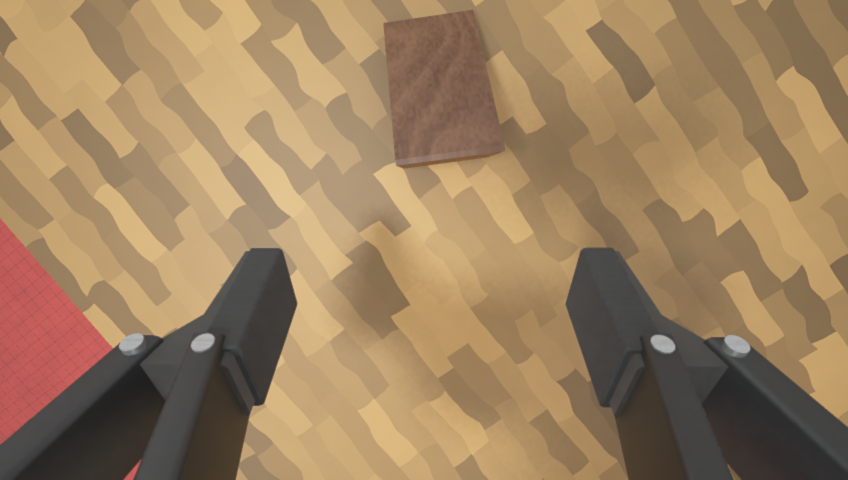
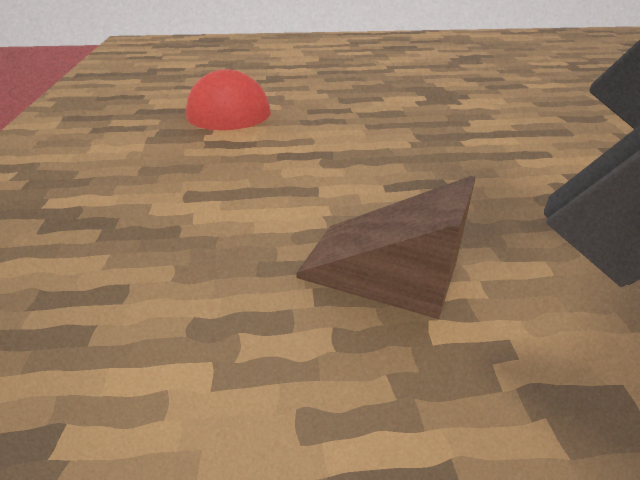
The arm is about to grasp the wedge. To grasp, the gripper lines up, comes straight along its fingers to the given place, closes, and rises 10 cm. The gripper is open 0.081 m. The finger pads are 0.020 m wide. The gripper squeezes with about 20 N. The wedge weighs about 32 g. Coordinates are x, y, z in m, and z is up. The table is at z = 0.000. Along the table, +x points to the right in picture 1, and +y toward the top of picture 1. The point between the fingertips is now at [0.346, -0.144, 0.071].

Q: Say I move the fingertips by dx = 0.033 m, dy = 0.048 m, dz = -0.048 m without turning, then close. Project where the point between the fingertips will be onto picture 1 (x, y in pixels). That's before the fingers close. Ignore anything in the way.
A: [518, 127]

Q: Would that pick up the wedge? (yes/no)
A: no
